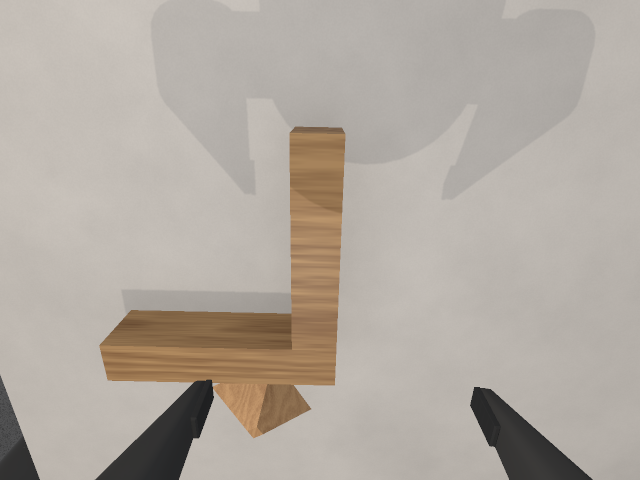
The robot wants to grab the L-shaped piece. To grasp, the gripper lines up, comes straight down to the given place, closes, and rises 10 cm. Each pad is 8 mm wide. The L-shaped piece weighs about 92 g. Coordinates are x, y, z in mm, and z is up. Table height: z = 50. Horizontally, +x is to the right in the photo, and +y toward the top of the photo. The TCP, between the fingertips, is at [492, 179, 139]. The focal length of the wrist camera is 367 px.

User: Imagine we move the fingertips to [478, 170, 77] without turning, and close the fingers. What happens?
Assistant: It's held firmly, and lifts cleanly.

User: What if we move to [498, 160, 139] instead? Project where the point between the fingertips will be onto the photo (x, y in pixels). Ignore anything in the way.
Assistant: [360, 436]

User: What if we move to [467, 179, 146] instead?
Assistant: [261, 410]

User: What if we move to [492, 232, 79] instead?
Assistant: [338, 183]

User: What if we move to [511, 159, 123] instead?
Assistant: [390, 401]
